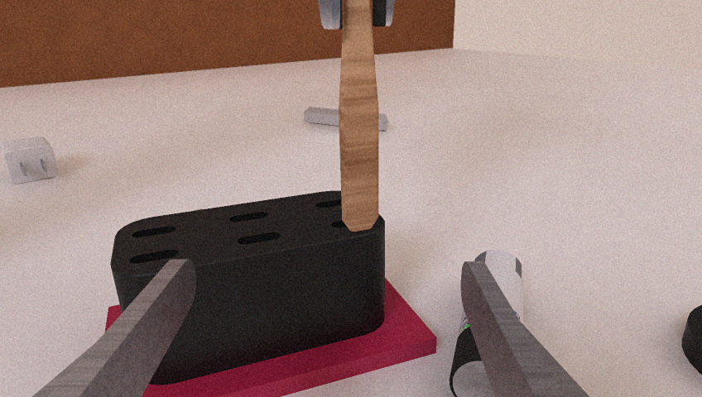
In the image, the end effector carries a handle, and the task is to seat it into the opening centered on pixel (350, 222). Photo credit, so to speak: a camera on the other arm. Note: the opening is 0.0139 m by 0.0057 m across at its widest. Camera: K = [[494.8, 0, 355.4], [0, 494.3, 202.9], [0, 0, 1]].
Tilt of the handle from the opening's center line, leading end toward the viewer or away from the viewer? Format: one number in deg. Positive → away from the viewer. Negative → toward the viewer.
0

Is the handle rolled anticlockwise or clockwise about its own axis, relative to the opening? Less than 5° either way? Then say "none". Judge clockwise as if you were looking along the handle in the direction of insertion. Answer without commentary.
none

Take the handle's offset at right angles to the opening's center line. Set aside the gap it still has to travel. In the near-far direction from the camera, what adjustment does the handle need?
Move it farther from the camera.

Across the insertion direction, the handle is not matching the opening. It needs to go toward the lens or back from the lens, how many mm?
Back from the lens, 8.8 mm.

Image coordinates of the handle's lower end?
[360, 228]

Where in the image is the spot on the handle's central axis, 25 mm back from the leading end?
[359, 154]

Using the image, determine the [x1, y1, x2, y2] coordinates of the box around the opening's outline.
[331, 217, 370, 227]

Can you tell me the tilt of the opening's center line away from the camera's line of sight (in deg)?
66

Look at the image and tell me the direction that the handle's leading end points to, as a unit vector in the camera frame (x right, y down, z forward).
[0.02, 0.93, 0.38]

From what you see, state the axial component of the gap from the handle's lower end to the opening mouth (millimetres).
1.6

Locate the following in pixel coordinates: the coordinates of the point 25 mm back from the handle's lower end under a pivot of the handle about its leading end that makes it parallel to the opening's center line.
[359, 154]

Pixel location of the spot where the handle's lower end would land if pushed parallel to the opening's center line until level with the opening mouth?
[360, 233]
